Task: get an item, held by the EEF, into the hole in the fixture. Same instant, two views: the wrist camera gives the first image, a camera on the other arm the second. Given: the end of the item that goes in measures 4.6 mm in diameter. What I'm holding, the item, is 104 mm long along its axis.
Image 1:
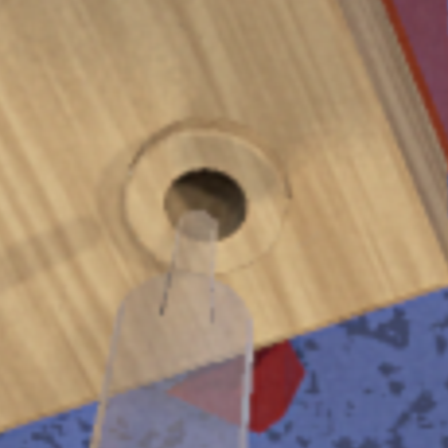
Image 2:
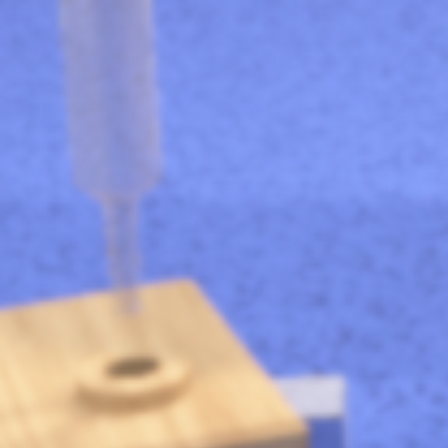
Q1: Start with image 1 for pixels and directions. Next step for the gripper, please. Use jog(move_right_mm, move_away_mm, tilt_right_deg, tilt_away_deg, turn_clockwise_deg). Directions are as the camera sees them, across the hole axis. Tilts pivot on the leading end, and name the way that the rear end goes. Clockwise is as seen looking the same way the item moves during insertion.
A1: jog(0.4, 1.6, -2, 0, 0)
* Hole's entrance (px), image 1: (205, 205)
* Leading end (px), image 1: (197, 227)
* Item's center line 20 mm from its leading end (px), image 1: (183, 337)
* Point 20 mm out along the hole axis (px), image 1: (186, 308)
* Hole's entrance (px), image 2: (132, 368)
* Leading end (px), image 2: (128, 311)
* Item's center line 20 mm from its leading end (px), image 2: (117, 173)
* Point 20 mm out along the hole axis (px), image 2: (117, 231)
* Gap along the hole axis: 7.8 mm
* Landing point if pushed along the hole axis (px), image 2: (133, 363)
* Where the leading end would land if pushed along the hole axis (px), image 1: (204, 190)
